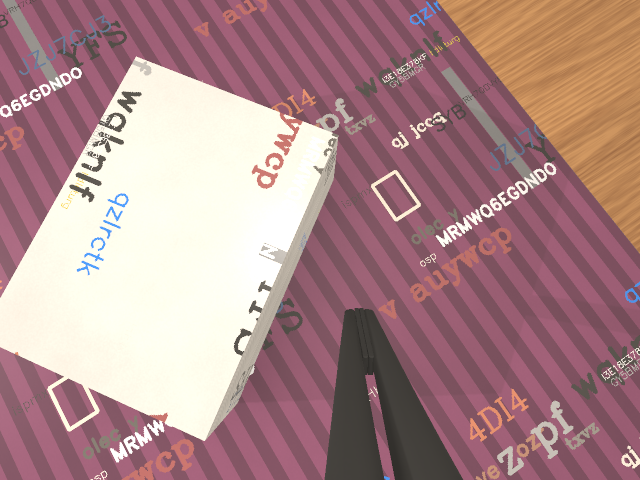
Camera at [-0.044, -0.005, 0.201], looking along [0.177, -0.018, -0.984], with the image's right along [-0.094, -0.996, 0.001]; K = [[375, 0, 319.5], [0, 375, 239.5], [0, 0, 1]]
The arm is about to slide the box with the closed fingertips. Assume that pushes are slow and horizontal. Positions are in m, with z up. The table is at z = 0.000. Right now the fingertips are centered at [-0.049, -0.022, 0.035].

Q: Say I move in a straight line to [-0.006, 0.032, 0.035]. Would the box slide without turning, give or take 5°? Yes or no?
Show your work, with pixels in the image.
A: The push goes from [358, 315] to [229, 230].
In the image, it goes mostly left.
The center of mass is at [190, 242]. Projected to the push's height, it's at [184, 239].
The push's line passes above the center of mass.
Pushing left, above the center of mass, turns it counterclockwise.
Answer: No
